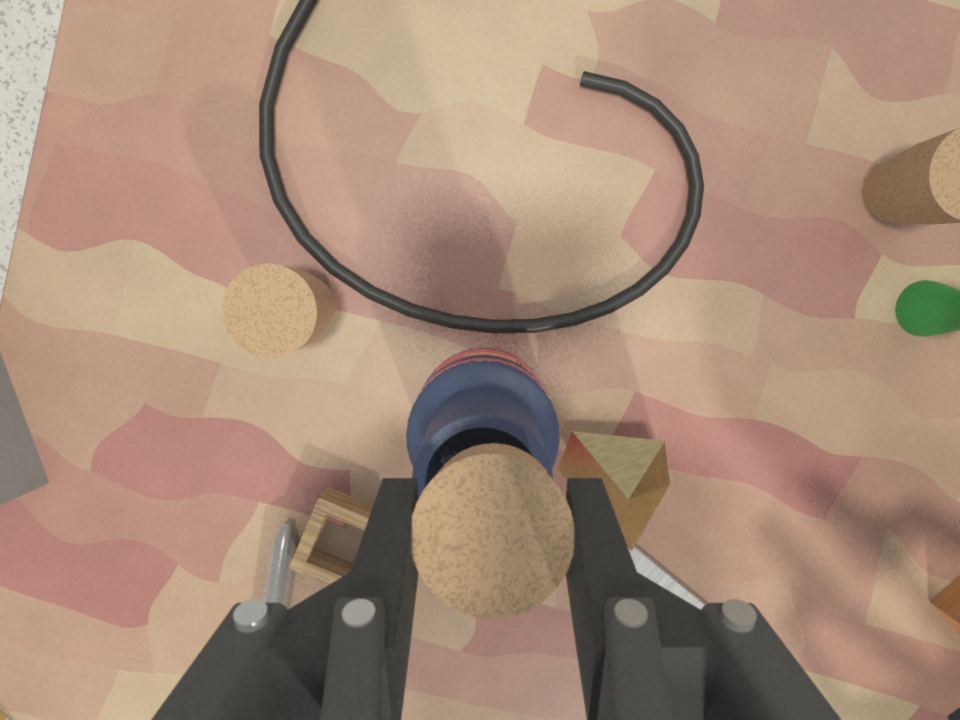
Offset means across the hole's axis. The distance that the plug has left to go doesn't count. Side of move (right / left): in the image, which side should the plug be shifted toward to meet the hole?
Left
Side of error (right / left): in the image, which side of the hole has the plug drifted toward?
Right
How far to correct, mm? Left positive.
2.7 mm
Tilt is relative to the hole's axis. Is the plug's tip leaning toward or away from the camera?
It's leaning away from the camera.
